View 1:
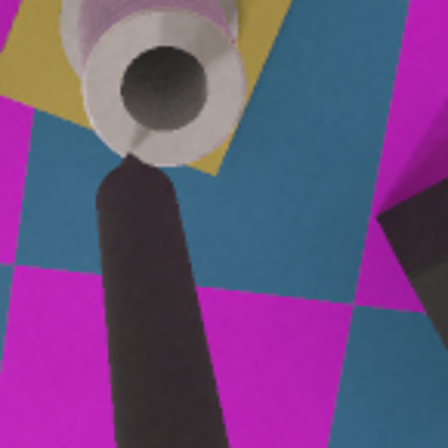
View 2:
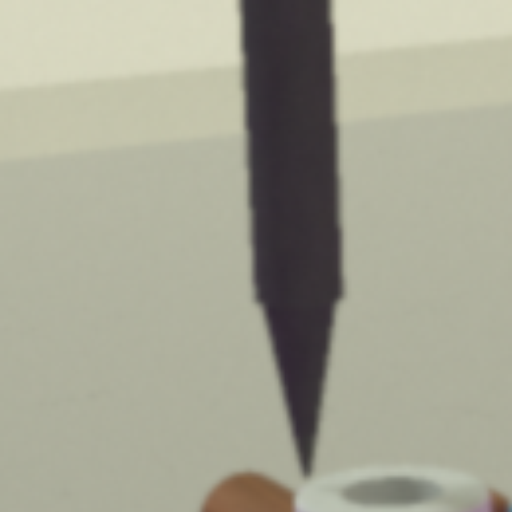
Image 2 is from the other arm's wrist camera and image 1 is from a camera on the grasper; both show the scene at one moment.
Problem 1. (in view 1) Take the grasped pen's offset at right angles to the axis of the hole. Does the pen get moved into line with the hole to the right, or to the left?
right

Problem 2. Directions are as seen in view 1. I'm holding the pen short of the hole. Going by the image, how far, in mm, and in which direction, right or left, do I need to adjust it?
5 mm, right

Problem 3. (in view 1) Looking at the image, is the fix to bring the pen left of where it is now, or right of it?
The fix is to bring it right.

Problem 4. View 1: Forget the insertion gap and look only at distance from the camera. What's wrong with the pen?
Too far from the camera.
